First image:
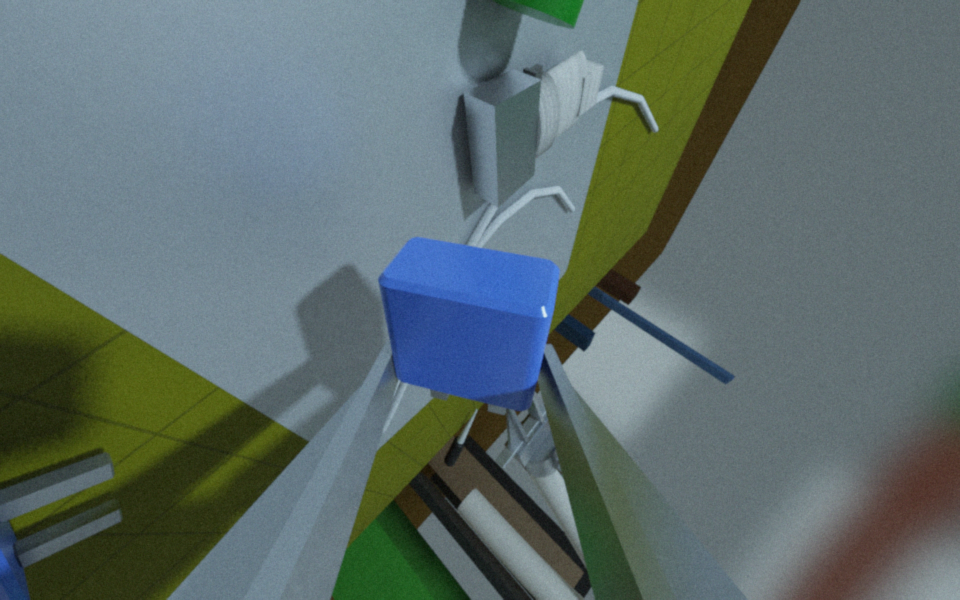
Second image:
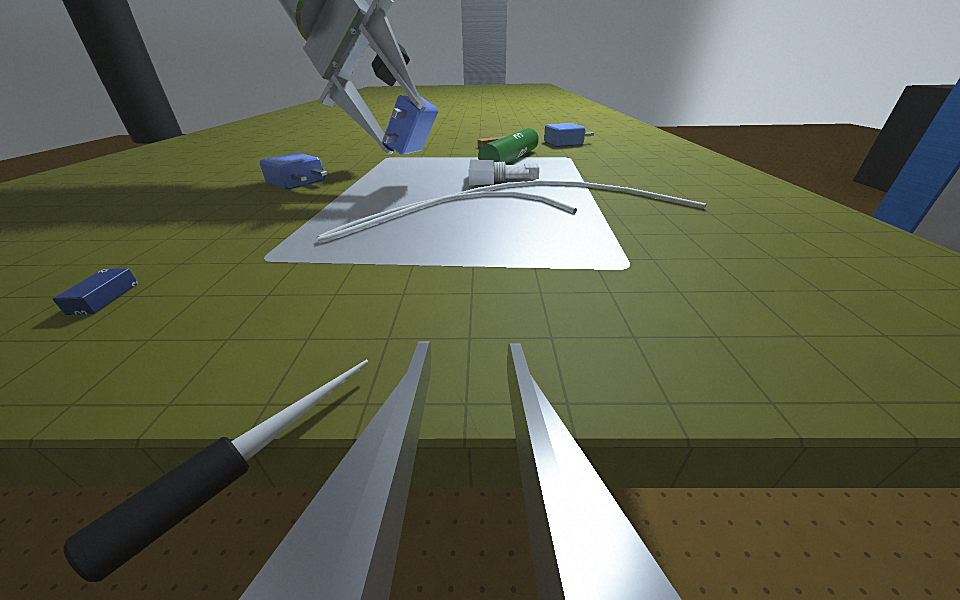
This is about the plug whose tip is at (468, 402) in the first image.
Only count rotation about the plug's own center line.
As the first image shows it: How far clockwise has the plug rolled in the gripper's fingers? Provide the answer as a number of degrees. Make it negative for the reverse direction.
15
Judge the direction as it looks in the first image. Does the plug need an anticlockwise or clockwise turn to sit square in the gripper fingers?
Anticlockwise
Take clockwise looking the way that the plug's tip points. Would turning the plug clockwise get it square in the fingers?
No
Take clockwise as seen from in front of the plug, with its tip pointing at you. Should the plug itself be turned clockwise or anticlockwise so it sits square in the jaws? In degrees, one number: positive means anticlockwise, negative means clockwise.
-15
